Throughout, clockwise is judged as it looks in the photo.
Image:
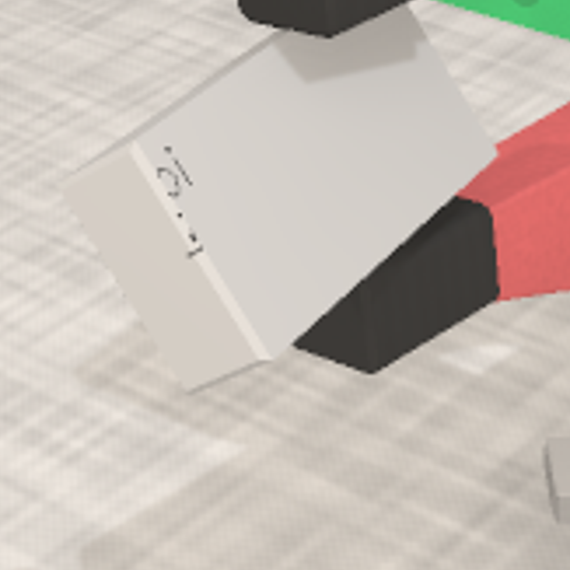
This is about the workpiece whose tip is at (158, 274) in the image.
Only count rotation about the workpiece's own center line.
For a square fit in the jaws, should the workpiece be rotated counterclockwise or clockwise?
clockwise
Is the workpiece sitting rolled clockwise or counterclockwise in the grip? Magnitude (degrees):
29° counterclockwise
